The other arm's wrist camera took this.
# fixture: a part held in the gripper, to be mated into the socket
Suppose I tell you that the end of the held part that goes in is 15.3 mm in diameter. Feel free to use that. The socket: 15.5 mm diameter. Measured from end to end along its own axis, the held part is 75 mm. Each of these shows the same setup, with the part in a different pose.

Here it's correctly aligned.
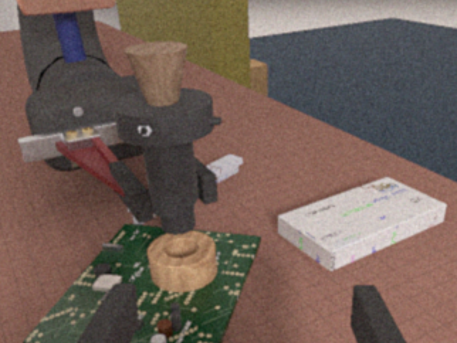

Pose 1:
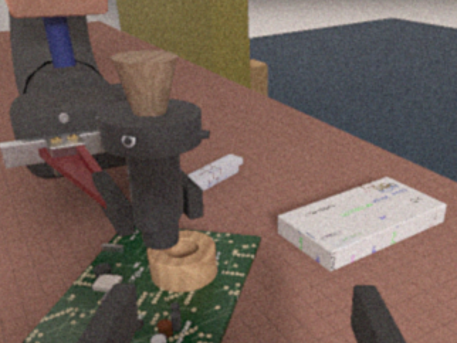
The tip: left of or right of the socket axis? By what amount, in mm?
Left, 8 mm
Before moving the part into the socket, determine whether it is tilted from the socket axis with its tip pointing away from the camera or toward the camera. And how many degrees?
Toward, 0.9 degrees
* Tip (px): (161, 241)
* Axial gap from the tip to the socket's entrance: 10 mm

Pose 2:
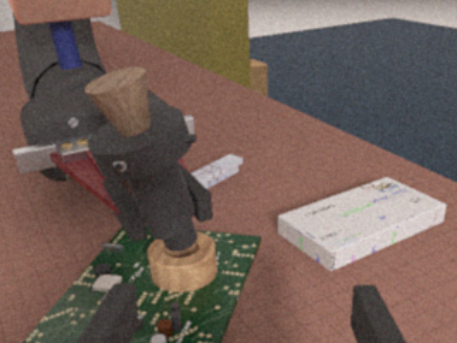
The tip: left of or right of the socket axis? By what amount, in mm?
Right, 1 mm
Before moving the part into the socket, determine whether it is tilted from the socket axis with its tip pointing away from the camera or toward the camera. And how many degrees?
Away, 3.2 degrees
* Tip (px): (181, 241)
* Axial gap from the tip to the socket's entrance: 4 mm

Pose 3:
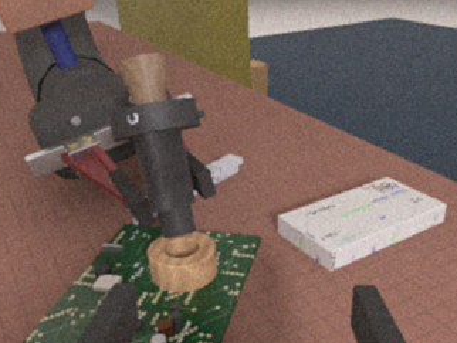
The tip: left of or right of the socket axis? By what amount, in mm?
0 mm
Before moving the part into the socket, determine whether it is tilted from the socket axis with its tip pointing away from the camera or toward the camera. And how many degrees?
Toward, 22.9 degrees
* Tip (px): (179, 233)
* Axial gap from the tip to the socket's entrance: 7 mm

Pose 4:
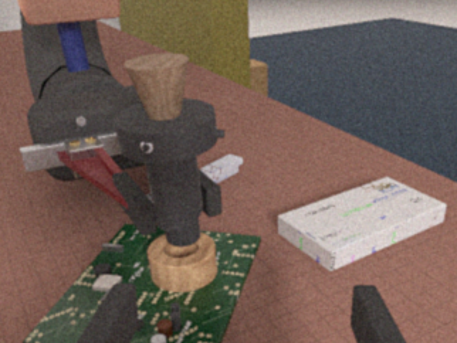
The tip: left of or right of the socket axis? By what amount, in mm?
Right, 2 mm
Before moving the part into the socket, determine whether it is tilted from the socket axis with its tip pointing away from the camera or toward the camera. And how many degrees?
Away, 1.6 degrees
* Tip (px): (183, 237)
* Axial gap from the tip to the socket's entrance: 8 mm

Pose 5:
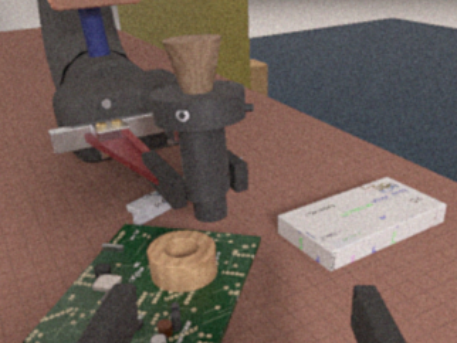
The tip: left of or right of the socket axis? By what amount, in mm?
Right, 15 mm
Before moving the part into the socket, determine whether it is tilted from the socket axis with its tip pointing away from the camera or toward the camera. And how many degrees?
Toward, 3.2 degrees
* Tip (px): (211, 215)
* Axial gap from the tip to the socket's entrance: 12 mm

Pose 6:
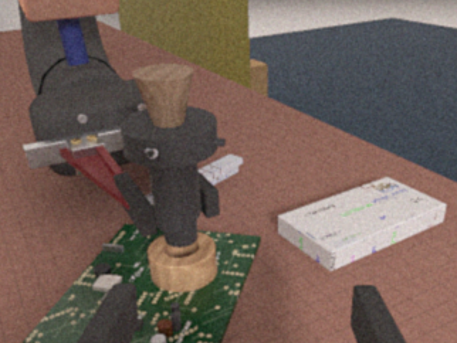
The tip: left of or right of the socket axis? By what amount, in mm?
Right, 1 mm
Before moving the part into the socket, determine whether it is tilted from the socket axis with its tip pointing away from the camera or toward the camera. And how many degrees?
Away, 2.3 degrees
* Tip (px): (181, 238)
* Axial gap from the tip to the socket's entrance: 3 mm

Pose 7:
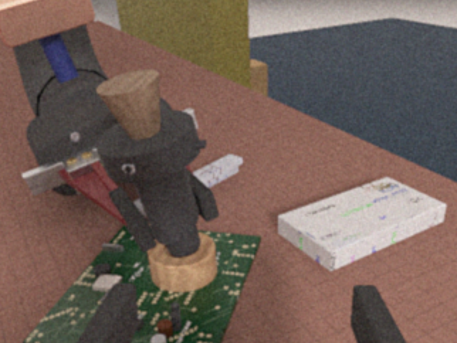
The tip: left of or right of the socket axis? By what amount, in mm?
Right, 2 mm
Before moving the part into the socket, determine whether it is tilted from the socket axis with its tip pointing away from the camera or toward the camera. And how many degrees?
Away, 3.1 degrees
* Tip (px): (184, 246)
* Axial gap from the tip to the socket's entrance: 3 mm
